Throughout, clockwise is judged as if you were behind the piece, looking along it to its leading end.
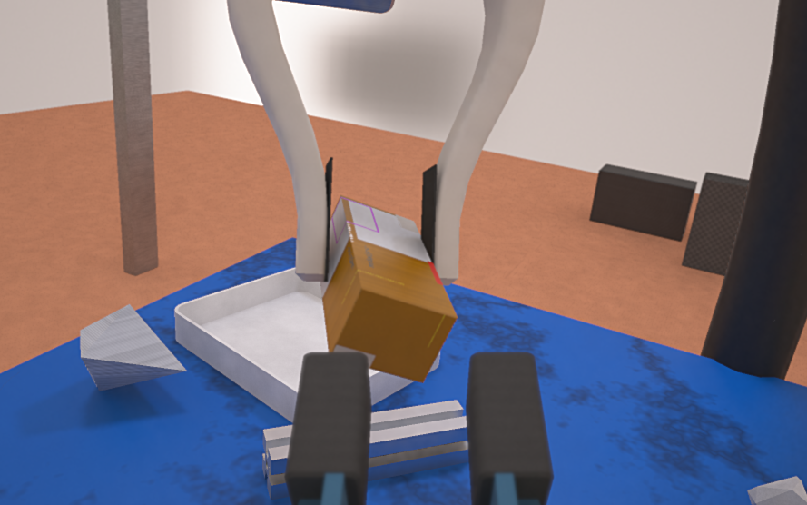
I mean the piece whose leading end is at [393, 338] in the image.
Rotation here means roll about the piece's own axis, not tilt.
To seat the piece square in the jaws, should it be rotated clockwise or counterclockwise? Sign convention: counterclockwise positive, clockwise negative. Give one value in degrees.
-17
